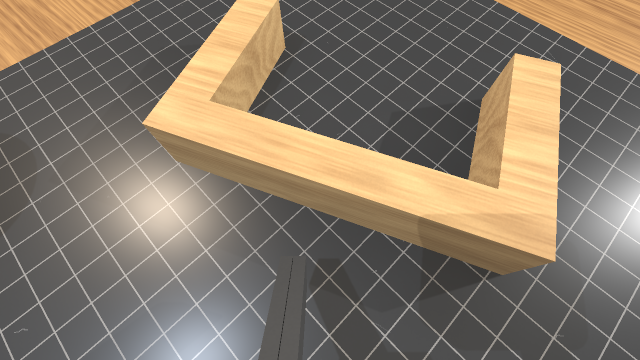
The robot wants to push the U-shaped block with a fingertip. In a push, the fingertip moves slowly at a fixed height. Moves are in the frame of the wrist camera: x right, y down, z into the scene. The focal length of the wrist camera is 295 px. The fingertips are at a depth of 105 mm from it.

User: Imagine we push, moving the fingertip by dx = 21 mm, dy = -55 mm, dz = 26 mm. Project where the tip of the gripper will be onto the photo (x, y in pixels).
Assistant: (345, 129)

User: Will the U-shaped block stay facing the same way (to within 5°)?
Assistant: Yes
